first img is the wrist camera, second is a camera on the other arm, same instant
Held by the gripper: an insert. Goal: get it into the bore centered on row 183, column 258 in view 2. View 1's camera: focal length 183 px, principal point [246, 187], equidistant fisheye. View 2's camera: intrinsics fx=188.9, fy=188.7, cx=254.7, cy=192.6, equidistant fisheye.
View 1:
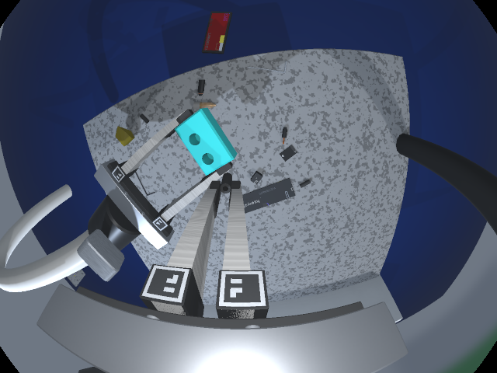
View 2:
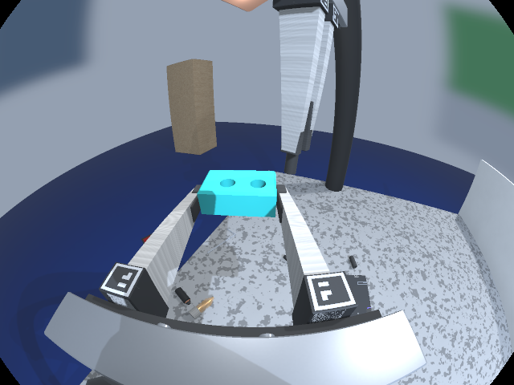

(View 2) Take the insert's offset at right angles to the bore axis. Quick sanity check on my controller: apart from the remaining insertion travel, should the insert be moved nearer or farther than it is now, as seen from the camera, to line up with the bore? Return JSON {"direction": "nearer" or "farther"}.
{"direction": "nearer"}
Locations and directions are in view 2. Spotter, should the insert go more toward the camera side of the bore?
Yes
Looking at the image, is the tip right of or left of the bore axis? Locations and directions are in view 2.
Right
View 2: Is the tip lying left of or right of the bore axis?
Right
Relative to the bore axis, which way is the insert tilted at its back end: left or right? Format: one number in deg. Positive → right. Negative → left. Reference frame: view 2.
4
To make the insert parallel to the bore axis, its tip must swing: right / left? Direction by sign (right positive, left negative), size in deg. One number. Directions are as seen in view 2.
4
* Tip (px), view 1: [227, 177]
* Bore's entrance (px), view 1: [207, 159]
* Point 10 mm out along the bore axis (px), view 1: [204, 162]
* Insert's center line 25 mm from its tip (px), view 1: [225, 188]
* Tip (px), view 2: [289, 172]
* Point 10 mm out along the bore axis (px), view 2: [258, 172]
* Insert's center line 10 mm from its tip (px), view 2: [291, 160]
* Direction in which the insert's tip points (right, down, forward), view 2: [-0.06, 0.87, 0.49]
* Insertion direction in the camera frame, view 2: [0.01, 0.81, 0.58]
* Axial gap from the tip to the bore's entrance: 6 mm
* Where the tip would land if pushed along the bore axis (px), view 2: [289, 178]
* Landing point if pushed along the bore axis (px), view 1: [228, 174]
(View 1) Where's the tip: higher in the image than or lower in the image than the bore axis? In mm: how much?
Lower, 17 mm
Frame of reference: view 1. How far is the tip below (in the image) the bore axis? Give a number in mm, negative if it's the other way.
17
